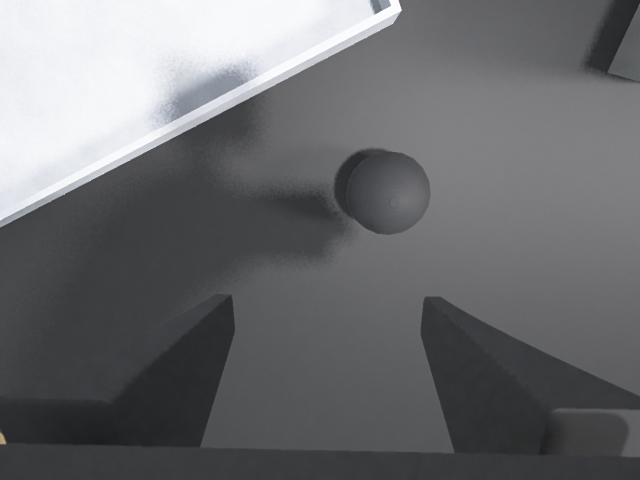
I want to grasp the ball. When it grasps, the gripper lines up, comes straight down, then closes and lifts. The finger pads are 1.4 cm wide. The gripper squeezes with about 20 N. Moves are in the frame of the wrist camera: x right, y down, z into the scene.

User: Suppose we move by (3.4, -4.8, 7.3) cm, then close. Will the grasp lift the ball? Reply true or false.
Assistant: true

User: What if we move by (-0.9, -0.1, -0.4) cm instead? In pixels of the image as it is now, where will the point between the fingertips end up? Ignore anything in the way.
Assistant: (298, 313)

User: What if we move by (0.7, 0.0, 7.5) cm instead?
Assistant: (336, 284)

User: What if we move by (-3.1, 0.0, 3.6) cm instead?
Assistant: (253, 296)

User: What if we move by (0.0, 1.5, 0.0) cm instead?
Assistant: (327, 359)
